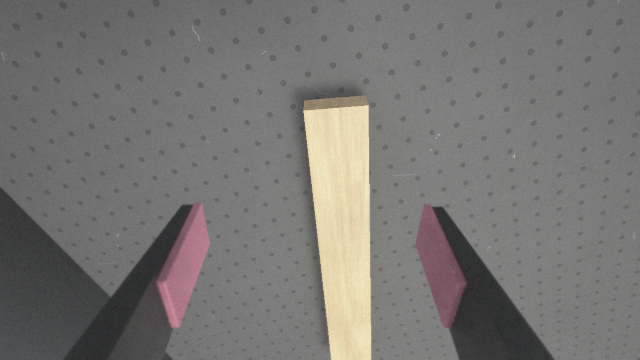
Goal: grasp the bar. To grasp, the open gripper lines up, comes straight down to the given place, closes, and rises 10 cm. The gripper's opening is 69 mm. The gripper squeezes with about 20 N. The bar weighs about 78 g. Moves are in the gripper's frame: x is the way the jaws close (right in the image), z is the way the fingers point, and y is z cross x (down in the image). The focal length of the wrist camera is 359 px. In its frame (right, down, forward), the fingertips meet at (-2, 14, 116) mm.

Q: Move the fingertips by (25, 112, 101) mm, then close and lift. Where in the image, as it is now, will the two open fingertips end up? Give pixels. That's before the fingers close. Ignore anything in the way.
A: (299, 255) and (393, 255)

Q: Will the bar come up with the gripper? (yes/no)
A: yes

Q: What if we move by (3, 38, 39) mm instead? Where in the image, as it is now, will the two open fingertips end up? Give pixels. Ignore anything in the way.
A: (245, 234) and (391, 235)

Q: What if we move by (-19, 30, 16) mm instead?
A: (180, 256) and (351, 257)

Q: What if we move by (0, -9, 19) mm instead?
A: (216, 169) and (409, 171)

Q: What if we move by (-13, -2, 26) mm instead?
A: (187, 174) and (368, 176)
